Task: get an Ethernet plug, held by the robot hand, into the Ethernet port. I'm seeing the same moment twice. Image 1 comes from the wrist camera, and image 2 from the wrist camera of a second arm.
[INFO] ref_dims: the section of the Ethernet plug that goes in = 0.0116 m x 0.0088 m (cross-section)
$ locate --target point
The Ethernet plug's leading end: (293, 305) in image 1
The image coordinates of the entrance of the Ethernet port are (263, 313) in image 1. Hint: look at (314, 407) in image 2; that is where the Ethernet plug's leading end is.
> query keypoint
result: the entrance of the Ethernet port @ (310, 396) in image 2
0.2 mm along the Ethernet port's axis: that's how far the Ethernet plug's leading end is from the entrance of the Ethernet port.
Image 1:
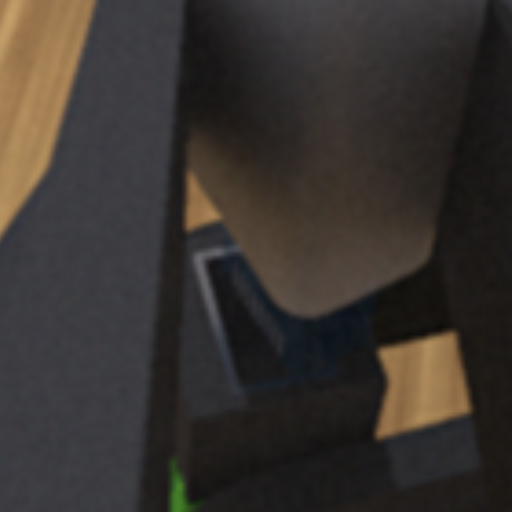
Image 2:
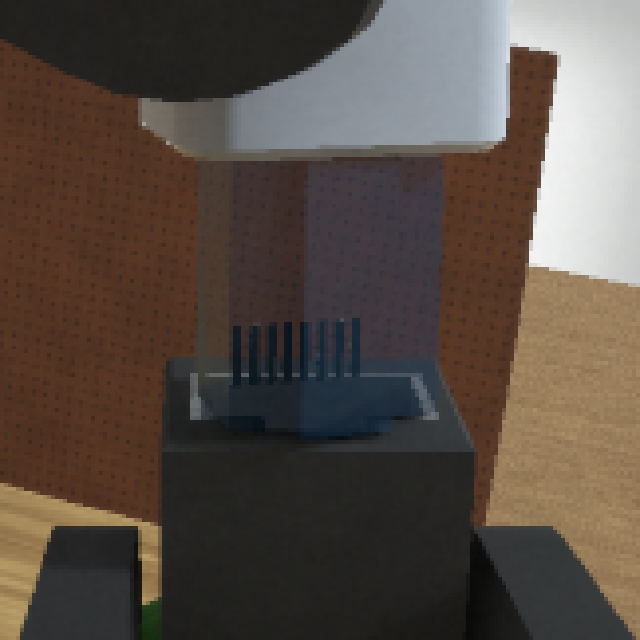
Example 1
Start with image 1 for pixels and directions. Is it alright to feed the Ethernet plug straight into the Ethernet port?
Not yet. Twist the Ethernet plug 15° clockwise, as seen from its rear end. Shift the Ethernet plug 2 mm to the left and 1 mm toward the viewer. Then push it straight in.
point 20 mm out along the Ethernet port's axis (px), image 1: (277, 172)
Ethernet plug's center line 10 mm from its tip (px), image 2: (318, 230)
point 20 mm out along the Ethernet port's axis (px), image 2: (317, 42)
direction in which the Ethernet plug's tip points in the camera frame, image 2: [-0.01, 0.97, 0.25]
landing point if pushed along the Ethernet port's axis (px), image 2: (313, 410)
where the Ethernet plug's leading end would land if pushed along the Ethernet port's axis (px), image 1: (292, 306)
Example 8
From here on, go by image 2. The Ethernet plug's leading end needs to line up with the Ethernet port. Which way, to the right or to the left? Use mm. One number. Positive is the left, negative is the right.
0
